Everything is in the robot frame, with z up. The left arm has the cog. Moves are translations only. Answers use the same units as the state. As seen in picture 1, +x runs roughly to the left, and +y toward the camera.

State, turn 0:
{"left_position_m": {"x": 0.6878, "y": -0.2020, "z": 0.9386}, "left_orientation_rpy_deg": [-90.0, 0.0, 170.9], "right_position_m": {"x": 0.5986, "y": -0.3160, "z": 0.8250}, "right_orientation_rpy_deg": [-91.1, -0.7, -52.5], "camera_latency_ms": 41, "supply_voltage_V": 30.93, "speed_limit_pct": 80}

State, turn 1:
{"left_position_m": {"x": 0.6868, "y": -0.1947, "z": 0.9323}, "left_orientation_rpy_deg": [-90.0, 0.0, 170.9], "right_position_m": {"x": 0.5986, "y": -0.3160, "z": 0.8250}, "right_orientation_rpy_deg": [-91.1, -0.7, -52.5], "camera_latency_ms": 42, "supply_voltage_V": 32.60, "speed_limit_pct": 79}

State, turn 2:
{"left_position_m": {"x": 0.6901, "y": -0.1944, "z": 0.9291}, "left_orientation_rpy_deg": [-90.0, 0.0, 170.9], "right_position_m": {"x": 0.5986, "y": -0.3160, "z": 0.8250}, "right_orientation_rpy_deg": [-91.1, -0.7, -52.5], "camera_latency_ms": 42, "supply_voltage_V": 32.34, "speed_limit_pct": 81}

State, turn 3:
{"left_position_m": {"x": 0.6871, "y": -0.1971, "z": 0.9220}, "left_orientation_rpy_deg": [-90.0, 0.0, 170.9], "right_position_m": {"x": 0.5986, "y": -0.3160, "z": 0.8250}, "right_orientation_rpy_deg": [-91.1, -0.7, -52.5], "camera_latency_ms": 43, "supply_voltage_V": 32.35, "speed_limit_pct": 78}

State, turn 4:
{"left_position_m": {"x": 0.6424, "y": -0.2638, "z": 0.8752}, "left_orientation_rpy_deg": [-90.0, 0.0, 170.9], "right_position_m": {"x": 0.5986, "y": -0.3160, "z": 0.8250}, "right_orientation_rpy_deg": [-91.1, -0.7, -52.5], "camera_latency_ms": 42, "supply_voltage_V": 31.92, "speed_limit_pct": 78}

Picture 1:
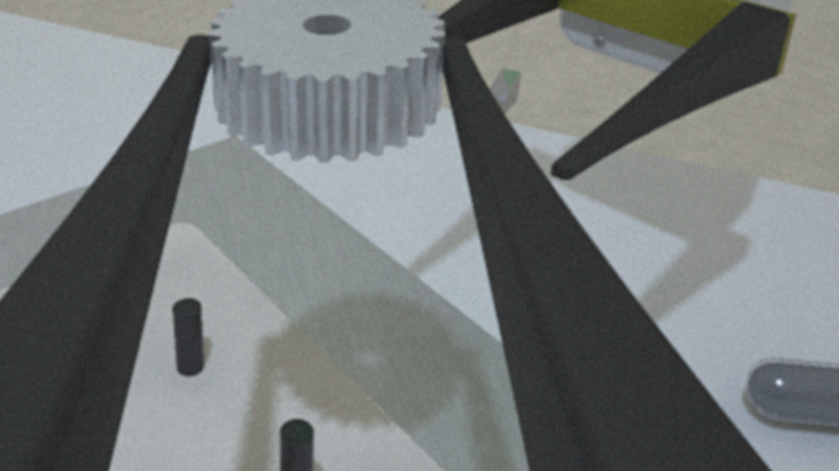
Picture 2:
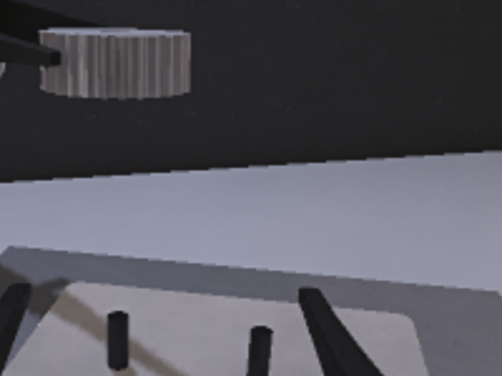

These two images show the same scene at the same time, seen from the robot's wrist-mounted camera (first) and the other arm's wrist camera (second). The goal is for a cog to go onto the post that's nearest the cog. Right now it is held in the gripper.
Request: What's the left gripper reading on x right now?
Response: 0.6424

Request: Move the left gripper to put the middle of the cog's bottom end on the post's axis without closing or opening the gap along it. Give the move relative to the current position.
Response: {"x": 0.0071, "y": 0.0056, "z": 0.0000}
